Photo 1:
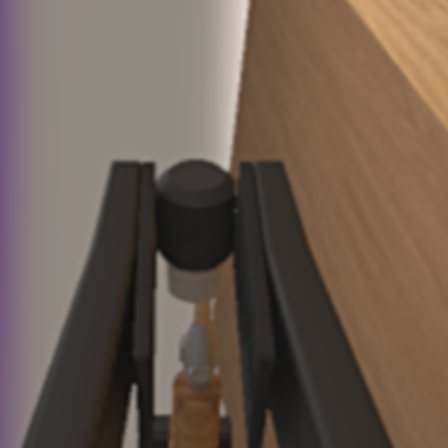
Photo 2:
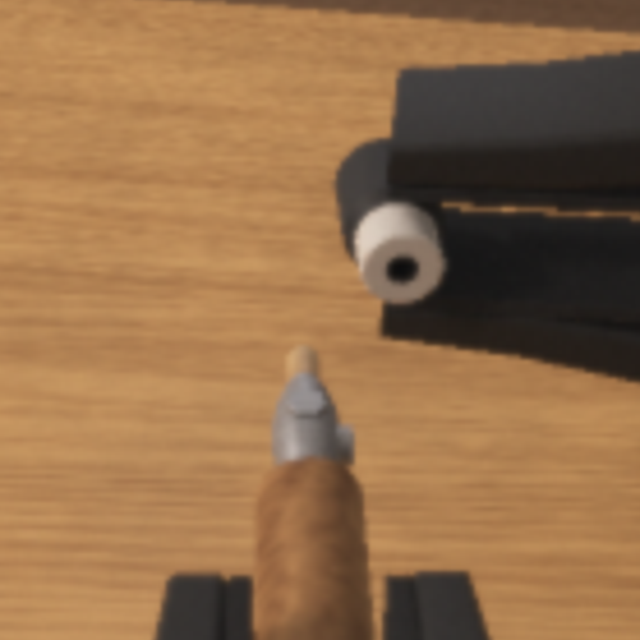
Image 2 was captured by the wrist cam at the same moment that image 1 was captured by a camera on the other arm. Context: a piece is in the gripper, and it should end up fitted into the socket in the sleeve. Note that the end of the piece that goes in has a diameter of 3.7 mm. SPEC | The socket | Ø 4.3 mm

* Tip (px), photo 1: x=203, y=297
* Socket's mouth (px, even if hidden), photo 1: x=194, y=285
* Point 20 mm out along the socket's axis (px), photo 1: x=193, y=364
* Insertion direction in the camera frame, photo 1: [0.00, -0.86, -0.50]
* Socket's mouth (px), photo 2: x=402, y=269
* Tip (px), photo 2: x=303, y=356
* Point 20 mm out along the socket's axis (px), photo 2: x=422, y=363
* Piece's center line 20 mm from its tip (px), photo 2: x=307, y=460
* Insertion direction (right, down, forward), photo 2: [-0.06, -0.63, 0.78]
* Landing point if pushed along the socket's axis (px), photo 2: x=295, y=288
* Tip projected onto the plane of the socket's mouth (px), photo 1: x=204, y=240
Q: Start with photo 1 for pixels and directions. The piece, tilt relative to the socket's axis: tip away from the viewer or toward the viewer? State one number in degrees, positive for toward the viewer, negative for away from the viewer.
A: 2
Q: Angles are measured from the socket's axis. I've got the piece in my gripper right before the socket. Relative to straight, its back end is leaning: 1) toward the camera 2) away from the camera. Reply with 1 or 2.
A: 2
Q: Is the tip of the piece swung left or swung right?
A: It's swung right.
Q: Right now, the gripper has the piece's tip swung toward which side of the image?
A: Right
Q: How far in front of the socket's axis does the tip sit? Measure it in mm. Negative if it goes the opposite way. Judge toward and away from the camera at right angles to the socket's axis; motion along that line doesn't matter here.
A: -13.3
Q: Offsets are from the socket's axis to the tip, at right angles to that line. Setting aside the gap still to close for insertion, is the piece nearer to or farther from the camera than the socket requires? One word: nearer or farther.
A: farther
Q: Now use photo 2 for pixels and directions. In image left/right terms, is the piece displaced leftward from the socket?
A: Yes
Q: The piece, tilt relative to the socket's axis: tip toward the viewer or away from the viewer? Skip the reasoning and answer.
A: Away
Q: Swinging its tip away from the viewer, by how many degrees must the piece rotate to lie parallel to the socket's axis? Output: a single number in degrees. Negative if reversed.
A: -2
